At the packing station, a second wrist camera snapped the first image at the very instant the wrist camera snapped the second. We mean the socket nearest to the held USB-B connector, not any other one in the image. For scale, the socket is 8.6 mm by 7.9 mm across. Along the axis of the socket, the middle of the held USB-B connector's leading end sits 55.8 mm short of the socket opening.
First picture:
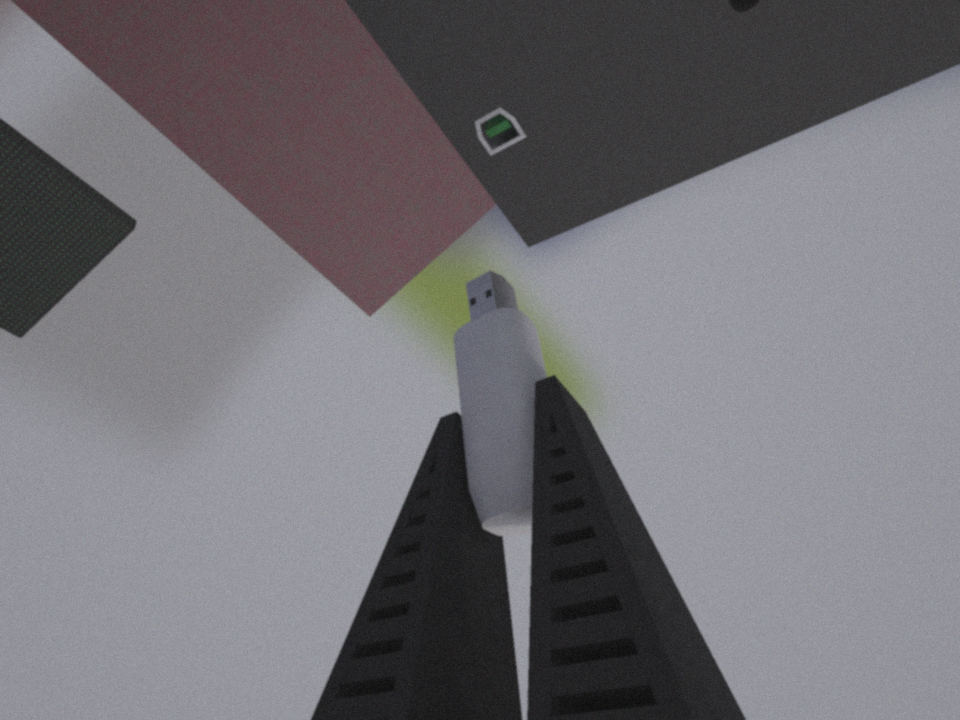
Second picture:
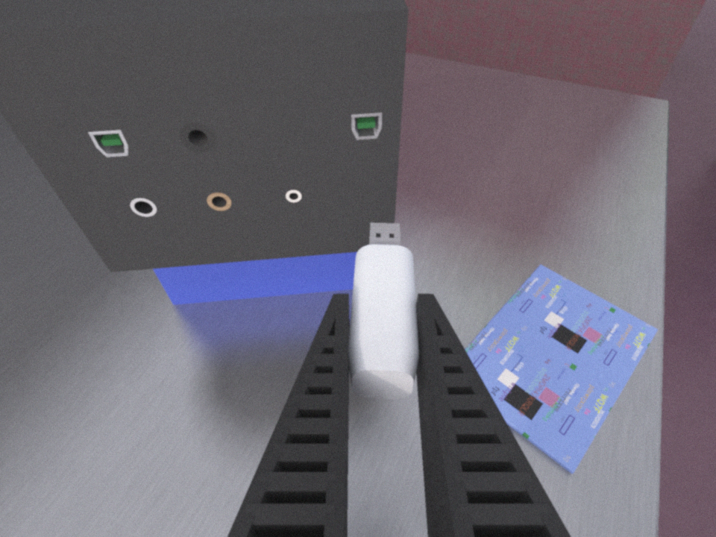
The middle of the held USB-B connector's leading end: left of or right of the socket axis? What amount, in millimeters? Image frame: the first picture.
right, 1.3 mm

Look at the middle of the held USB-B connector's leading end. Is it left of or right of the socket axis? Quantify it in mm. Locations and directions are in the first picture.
right, 1.3 mm

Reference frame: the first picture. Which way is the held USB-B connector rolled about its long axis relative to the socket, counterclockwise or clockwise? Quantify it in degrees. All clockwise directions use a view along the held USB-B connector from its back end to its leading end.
clockwise, 1°

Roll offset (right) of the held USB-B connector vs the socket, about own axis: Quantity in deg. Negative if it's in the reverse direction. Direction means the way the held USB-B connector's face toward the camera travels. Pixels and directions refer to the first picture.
1

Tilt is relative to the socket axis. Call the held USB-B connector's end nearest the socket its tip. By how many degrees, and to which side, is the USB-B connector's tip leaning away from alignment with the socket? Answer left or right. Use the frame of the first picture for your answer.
11 degrees, left

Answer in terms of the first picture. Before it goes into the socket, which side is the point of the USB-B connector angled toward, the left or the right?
It's angled toward the left.
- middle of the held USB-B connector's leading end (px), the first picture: (487, 286)
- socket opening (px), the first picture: (498, 130)
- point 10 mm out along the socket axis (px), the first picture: (495, 153)
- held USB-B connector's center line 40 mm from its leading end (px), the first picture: (516, 469)
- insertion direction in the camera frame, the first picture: [0.08, -0.79, 0.60]
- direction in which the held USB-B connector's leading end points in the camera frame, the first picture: [-0.11, -0.80, 0.59]
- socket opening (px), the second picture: (366, 126)
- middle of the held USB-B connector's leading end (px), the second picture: (384, 233)
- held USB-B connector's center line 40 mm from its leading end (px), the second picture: (382, 349)
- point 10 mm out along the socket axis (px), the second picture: (369, 142)
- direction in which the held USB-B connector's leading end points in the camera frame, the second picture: [0.05, -0.68, 0.73]
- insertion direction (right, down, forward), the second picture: [-0.10, -0.75, 0.65]
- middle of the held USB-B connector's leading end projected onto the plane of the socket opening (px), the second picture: (363, 125)
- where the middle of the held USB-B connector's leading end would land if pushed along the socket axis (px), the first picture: (503, 130)

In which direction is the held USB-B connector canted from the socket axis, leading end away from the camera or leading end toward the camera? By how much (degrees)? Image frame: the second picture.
away, 8°

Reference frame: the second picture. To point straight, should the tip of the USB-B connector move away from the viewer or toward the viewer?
toward
